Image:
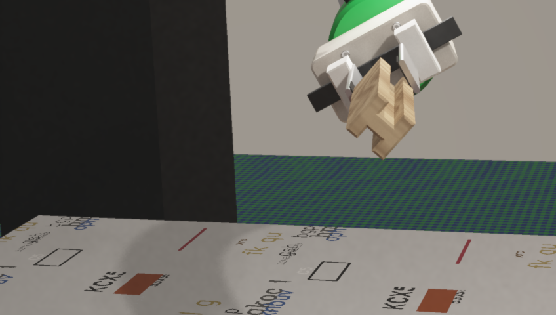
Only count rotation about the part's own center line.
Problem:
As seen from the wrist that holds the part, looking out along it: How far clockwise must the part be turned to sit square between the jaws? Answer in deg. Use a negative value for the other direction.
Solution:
-20.6

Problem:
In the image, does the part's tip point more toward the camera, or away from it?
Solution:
Toward
